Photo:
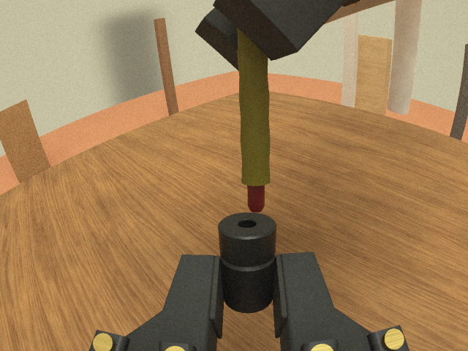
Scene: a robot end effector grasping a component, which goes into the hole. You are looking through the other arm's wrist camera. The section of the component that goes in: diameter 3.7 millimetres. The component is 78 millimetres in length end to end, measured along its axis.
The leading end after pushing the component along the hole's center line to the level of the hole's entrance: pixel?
(256, 224)
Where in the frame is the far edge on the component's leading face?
(256, 207)
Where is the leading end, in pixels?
(256, 210)
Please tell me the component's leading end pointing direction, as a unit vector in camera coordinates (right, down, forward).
[0.03, 0.97, 0.25]
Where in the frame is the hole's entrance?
(247, 223)
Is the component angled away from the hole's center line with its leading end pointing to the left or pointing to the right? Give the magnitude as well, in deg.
0°
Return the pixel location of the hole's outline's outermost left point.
(237, 223)
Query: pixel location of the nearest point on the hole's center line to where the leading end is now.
(246, 208)
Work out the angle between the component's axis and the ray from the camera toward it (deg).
67°
